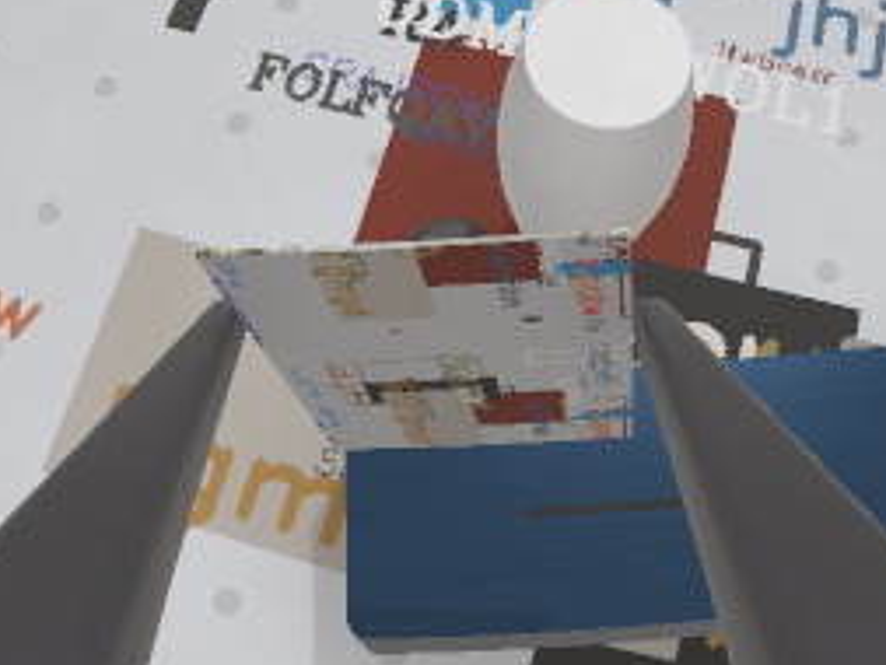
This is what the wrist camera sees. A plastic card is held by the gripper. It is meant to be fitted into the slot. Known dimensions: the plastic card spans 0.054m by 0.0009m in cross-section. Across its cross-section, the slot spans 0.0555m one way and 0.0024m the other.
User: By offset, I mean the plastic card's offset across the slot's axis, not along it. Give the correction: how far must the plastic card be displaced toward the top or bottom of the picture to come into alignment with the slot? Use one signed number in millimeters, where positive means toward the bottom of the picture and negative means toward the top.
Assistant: +4 mm
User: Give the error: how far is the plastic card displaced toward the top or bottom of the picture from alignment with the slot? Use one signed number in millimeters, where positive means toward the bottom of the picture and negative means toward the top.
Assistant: -4 mm
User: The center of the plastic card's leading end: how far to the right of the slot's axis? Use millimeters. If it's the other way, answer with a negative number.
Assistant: -38
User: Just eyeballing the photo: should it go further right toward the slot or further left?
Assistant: It should go further right.
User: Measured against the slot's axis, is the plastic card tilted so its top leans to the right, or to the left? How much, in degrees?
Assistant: 7° left
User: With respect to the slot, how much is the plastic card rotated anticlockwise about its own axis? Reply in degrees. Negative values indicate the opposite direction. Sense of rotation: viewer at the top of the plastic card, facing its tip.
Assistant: -2
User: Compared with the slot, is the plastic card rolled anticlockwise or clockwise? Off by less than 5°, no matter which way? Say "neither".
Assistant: neither
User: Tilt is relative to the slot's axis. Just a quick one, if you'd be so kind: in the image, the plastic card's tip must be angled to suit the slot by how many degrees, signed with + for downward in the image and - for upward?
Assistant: -3°
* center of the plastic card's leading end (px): (483, 442)
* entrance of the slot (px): (654, 504)
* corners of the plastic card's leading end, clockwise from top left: (344, 445), (624, 432), (624, 437), (344, 449)
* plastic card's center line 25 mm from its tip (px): (466, 400)
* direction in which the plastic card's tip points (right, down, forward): [0.14, 0.56, 0.81]
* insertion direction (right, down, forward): [0.02, 0.52, 0.85]
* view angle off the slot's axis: 14°
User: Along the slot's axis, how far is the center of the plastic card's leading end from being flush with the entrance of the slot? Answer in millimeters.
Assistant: Can't tell exactly from nearly end-on: roughly 35 to 65 mm. A look from the side would help.
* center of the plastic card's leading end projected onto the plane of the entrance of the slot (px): (478, 493)
